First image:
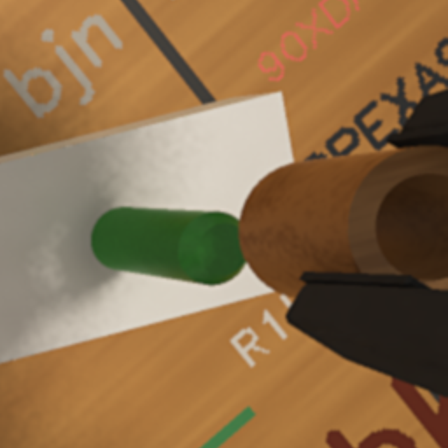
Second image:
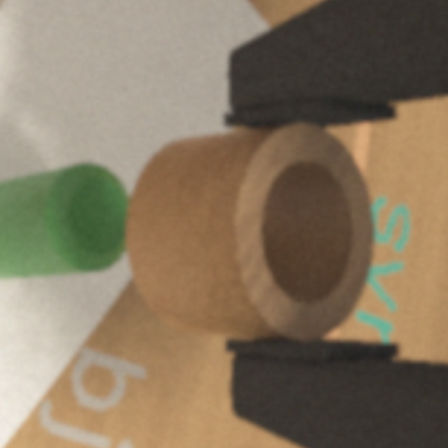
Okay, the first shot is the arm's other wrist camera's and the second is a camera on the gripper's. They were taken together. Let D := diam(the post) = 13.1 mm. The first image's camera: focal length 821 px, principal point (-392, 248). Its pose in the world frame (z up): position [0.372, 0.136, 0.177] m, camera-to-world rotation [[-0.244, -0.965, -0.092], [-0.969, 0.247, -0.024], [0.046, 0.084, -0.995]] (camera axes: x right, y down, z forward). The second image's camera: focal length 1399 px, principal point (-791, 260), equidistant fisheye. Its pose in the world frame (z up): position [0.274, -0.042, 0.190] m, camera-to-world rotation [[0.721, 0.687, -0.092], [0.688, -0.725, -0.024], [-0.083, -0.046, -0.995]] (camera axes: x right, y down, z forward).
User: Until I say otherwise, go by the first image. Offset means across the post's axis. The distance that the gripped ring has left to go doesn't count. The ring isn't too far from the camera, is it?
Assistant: No, it isn't.
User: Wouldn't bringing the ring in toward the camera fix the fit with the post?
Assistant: No
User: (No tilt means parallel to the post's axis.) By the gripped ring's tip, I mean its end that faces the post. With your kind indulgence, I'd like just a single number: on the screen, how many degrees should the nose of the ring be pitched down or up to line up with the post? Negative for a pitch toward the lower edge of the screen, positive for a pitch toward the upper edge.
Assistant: +5°
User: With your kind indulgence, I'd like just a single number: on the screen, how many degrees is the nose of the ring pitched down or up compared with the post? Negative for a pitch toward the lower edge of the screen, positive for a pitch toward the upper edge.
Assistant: -5°
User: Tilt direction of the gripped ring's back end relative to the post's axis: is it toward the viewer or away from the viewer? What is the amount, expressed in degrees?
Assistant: 3 degrees toward
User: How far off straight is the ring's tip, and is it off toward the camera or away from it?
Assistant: 3°, away from the camera
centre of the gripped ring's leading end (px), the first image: (306, 230)
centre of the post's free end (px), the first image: (223, 249)
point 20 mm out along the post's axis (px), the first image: (330, 261)
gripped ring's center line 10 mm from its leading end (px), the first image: (367, 228)
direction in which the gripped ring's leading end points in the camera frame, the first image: [0.00, 0.00, 1.00]
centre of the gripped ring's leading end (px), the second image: (195, 235)
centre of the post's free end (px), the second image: (98, 216)
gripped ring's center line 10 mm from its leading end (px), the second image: (253, 233)
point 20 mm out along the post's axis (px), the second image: (190, 201)
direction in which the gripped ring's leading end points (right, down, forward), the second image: [0.00, 0.00, 1.00]
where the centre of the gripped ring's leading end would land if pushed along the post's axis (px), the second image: (119, 243)
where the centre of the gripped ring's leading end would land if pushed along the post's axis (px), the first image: (220, 224)
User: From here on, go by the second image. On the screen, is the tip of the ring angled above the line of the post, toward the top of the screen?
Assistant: Yes
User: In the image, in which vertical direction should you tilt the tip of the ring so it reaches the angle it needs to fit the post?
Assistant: Down
